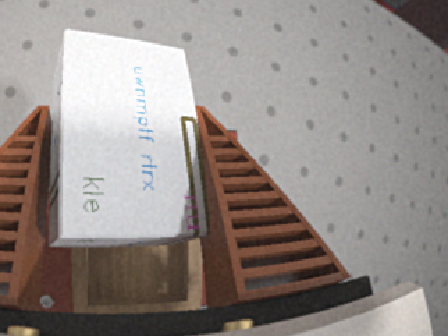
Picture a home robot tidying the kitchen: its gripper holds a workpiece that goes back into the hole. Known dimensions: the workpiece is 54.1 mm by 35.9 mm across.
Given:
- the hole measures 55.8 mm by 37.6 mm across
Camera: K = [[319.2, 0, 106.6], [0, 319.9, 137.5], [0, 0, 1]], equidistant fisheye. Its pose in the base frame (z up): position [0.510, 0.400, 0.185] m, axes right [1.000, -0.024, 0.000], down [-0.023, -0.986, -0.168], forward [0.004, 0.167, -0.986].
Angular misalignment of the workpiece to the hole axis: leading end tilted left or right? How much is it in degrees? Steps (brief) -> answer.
Leading end at [109, 156]
20 mm back along its center line: [131, 128]
If it were straight, that would be at [110, 147]
The difference has a component of 21.9 px right
At about 4.1 px/mm, that's 21.9 / 4.1 = 5.3 mm
Its tail end leans asin(5.3 / 20) = 15° that way, so its leading end points left
So: 15° left
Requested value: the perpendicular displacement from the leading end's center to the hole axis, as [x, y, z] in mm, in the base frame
[9.8, -25.8, 0.0]
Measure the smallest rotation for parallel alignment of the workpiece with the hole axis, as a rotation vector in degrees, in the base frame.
[14, -16, 0]
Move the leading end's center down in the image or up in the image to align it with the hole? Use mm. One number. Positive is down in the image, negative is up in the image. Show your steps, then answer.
Leading end at [109, 156], hole at [137, 232]
Gap along the axis ≈ 20.2 mm
Pushed straight in, it lands at [109, 163]
Its miss has a component of 70.2 px up in the image
Scale that way ≈ 2.75 px/mm
Offset = 70.2 / 2.75 = 25.5 mm
So: +25.5
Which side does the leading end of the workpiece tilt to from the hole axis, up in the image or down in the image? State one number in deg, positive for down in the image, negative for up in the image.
+15
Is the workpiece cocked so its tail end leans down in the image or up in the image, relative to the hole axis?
up
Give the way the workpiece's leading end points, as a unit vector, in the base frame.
[-0.27, -0.24, -0.93]
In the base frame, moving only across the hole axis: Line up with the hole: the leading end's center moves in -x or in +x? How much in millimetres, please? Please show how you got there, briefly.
Move right ≈ 10.4 mm, along [1.00, -0.02, 0.00]
Move down in the image ≈ 25.5 mm, along [-0.02, -1.00, 0.00]
x: 10.4 × 1.0 + 25.5 × -0.02 = 9.9 mm
So: 9.9 mm +x
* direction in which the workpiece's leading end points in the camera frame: [-0.27, 0.40, 0.88]
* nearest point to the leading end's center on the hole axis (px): [144, 241]
